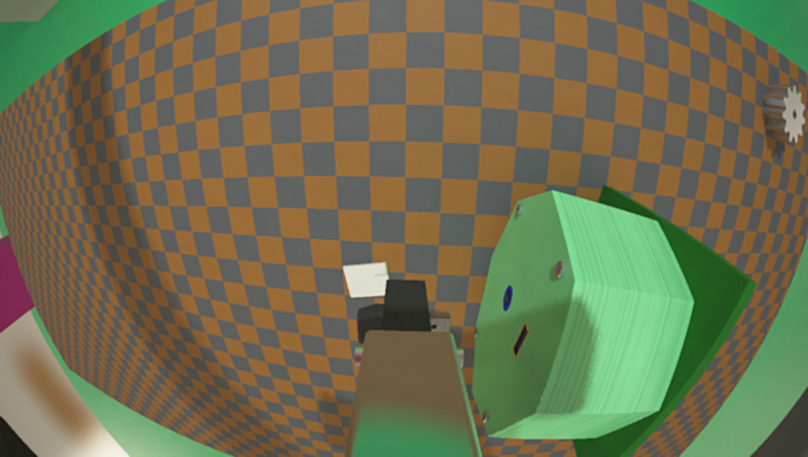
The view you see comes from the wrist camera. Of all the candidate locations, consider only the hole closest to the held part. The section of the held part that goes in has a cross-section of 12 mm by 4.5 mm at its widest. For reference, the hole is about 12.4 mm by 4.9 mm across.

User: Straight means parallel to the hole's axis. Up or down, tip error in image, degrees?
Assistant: Up 10°

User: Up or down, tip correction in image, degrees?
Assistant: Down 10°
